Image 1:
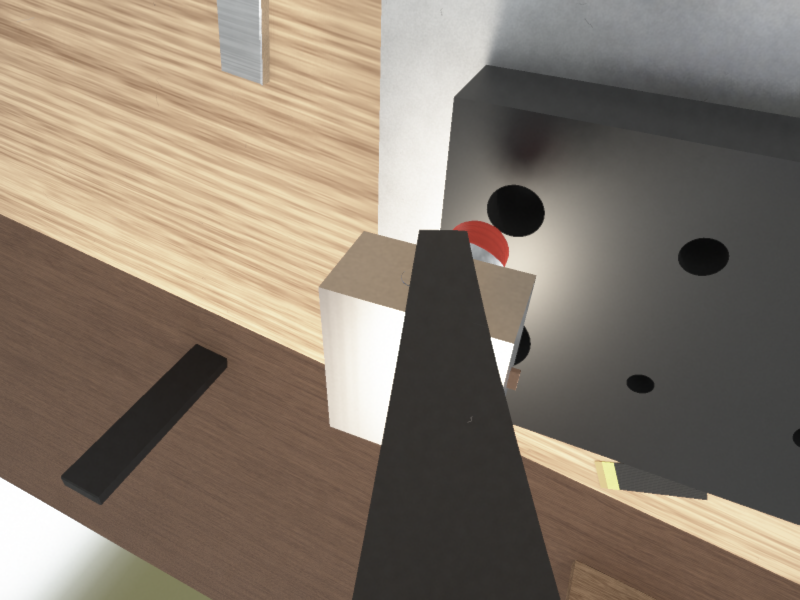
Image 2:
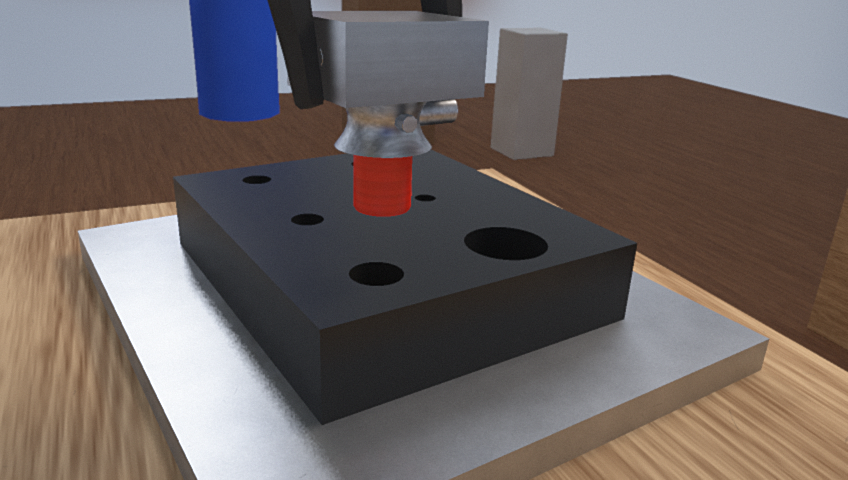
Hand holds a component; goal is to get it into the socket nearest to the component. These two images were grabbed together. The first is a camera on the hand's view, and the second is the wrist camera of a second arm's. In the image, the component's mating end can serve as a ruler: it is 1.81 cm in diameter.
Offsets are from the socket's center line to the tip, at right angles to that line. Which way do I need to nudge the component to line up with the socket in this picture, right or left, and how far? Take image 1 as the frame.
Right, 4.7 mm
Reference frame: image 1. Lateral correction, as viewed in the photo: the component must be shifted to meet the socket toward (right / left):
Right
